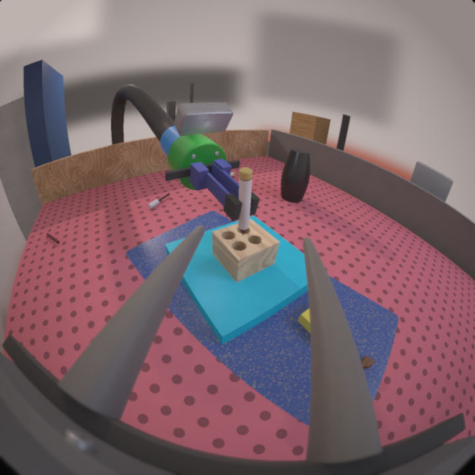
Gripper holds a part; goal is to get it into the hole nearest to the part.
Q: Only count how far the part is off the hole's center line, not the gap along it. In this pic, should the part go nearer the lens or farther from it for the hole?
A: Nearer
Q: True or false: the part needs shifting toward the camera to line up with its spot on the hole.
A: True
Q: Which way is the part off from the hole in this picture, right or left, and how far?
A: Right, 3 mm
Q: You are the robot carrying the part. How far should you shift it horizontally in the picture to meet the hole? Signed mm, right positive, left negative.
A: -3 mm
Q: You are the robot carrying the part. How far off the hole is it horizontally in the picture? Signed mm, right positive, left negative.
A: +3 mm
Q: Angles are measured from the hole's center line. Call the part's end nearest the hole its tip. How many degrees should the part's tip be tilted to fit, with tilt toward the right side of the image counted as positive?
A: -2°
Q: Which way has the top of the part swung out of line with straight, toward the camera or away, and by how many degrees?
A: Toward the camera, 10°
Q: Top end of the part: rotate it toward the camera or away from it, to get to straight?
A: Away
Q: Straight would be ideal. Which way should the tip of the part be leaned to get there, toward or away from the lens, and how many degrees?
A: Toward the lens, 10°
